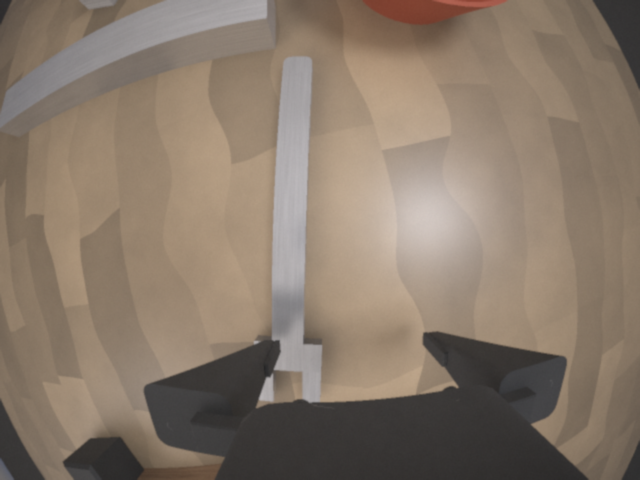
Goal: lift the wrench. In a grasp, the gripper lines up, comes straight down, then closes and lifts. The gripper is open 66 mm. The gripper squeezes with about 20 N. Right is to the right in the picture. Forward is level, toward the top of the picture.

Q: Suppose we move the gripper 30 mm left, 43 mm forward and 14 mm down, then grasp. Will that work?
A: Yes.

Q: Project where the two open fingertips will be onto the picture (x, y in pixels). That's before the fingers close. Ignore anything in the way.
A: (225, 249) and (358, 244)
